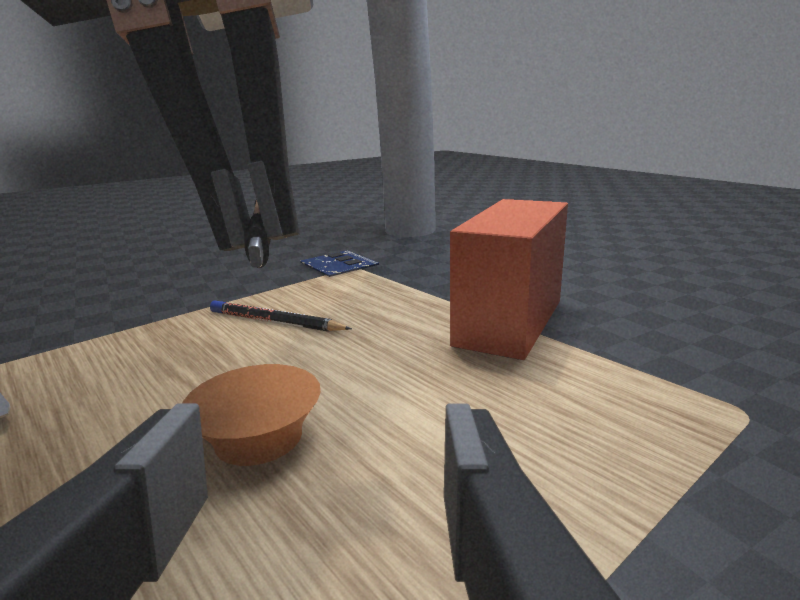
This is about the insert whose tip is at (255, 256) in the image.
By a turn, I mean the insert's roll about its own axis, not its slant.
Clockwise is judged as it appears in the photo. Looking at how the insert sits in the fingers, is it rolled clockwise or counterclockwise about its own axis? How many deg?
9 degrees clockwise
